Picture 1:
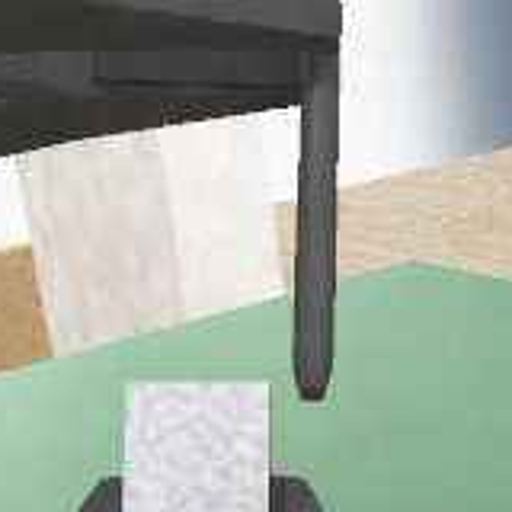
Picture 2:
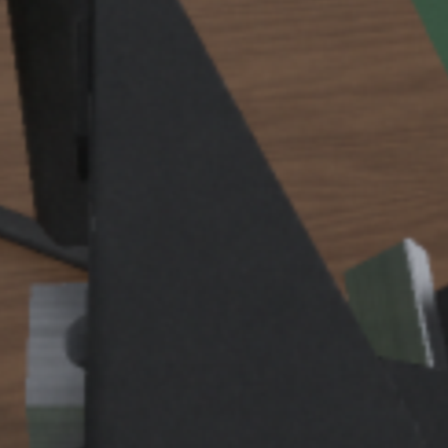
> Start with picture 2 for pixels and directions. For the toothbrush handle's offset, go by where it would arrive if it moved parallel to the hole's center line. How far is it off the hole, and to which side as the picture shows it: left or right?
3.6 mm to the left
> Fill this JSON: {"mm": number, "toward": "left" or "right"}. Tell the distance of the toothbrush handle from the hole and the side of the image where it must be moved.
{"mm": 3.6, "toward": "right"}
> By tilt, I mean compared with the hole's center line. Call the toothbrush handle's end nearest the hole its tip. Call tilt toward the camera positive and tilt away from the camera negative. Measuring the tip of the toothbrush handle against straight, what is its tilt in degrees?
+2°
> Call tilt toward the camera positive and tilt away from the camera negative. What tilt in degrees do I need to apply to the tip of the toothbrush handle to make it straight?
-2°
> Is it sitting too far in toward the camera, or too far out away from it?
Too far out away from it
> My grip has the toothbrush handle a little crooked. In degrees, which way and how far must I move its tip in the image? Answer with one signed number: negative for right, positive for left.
2°
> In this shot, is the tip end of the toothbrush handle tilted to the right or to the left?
It's tilted to the right.
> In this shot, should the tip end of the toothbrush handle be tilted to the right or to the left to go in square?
It should be tilted to the left.
